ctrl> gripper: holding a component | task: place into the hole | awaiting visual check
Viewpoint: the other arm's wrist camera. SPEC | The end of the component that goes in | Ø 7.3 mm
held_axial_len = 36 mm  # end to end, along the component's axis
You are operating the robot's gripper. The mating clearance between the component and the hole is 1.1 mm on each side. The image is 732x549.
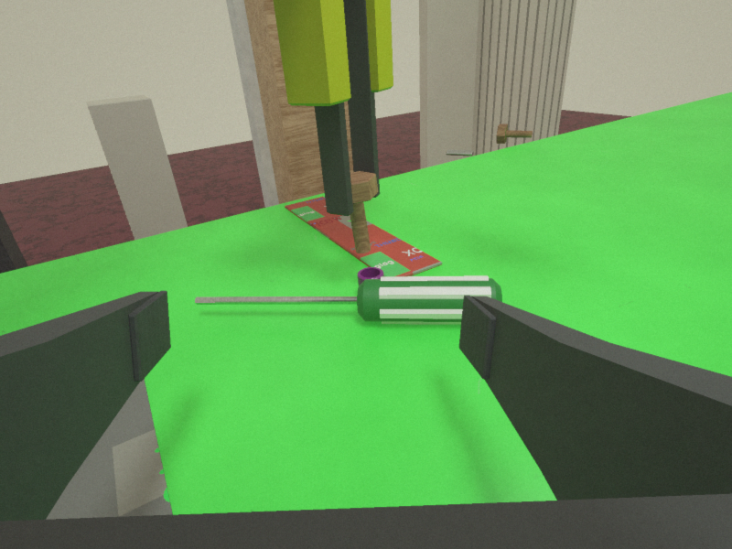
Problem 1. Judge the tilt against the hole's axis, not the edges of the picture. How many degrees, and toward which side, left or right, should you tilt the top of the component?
4.2 degrees, right
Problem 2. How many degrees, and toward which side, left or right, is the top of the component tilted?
4.2 degrees, left
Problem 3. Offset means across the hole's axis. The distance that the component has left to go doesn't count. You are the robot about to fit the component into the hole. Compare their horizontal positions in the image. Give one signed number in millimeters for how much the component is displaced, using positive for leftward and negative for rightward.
+3 mm
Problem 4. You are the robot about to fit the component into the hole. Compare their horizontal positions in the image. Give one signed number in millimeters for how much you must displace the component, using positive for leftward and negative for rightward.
-3 mm
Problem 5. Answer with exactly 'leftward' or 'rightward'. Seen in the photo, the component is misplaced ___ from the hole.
leftward
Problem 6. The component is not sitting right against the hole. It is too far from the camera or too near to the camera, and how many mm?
Too far from the camera, by 8 mm.
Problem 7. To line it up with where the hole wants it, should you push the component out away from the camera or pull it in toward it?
Pull in
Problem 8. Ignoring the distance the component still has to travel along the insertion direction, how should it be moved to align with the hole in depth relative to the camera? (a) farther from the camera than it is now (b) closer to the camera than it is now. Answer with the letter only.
b
